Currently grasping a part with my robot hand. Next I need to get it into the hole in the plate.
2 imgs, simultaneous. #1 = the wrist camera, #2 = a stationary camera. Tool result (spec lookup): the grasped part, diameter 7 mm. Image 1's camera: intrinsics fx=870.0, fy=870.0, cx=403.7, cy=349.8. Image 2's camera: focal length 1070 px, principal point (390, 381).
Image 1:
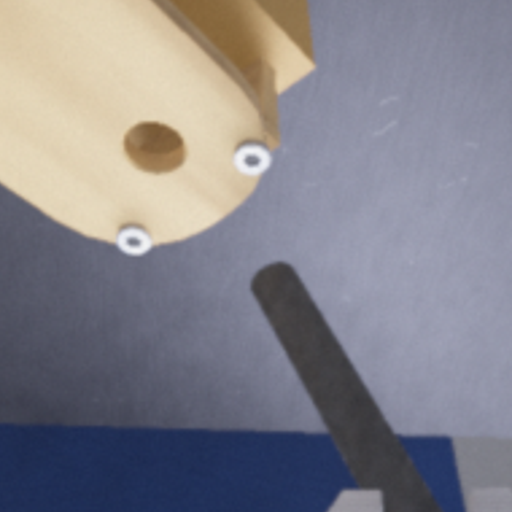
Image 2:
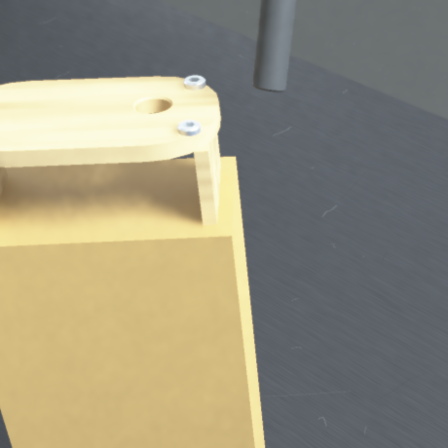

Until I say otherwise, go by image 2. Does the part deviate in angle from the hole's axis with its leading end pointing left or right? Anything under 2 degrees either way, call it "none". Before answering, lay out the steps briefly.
Leading end at (268, 89)
10 mm back along its center line: (274, 40)
If it were straight, that would be at (265, 43)
The difference has a component of 9.9 px right
At about 4.85 px/mm, that's 9.9 / 4.85 = 2.0 mm
Its tail end leans asin(2.0 / 10) = 12° that way, so its leading end points left
Answer: left
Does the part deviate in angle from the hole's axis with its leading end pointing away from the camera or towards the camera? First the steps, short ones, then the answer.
If it were straight, the part would be seen about 65° from end-on
It's seen about 82° from end-on
Its tail end leans 82 - 65 = 17° away from the camera, so its leading end points towards the camera
Answer: towards
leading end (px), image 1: (272, 279)
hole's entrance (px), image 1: (154, 148)
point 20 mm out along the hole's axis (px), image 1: (145, 259)
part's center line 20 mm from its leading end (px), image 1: (328, 376)
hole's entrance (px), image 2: (152, 104)
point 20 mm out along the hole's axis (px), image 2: (138, 12)
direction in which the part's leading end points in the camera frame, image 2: [-0.16, 0.91, 0.38]
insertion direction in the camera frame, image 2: [0.00, 0.77, 0.64]
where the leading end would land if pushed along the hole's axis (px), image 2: (269, 104)
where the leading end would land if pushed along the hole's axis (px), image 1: (271, 261)
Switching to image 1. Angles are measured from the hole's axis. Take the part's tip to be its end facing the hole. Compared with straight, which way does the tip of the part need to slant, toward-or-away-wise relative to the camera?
Toward the camera
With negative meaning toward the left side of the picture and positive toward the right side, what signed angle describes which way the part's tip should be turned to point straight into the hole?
+19°
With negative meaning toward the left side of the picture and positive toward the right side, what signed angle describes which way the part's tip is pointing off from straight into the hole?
-19°
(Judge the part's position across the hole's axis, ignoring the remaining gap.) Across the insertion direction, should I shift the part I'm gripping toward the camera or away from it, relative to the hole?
I should shift it toward the camera.
